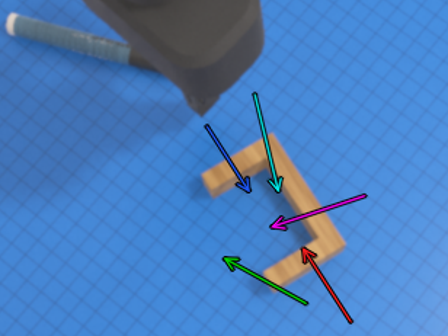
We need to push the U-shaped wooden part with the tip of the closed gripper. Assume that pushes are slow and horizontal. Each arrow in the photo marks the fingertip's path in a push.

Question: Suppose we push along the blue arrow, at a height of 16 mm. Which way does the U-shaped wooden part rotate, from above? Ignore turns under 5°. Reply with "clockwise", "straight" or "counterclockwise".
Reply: counterclockwise
